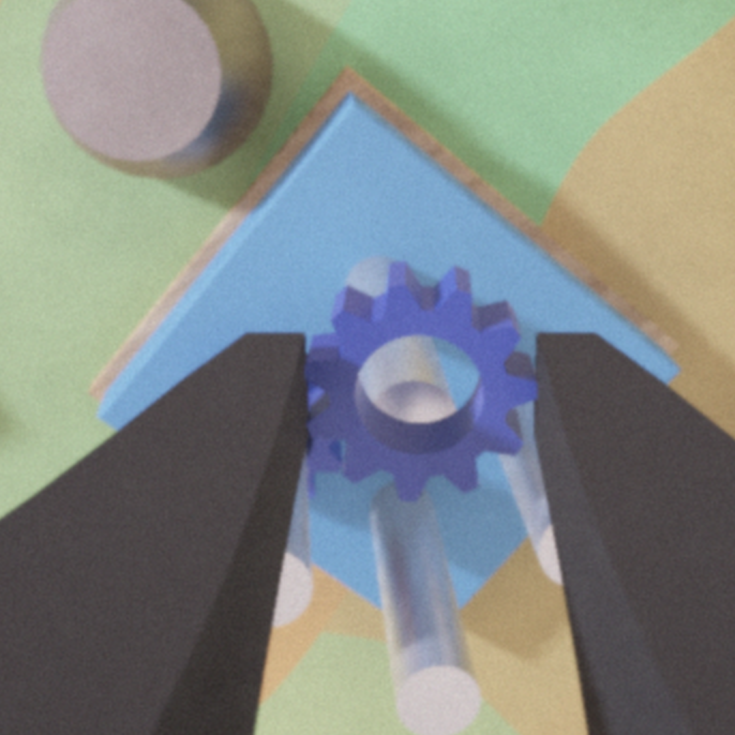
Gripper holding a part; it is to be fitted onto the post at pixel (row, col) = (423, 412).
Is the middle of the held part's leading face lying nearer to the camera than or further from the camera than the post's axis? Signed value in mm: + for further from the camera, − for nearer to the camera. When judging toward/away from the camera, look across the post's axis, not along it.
-10.9

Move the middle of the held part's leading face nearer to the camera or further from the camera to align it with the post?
Further

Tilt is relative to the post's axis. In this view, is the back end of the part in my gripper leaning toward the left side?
Yes

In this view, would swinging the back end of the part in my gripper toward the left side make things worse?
Yes
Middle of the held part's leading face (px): [419, 366]
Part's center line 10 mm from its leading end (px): [419, 396]
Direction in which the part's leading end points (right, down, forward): [0.00, -0.34, 0.94]
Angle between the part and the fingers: 0°
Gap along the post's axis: 8.1 mm
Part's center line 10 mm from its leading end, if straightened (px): [427, 395]
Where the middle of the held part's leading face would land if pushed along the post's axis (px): [413, 345]
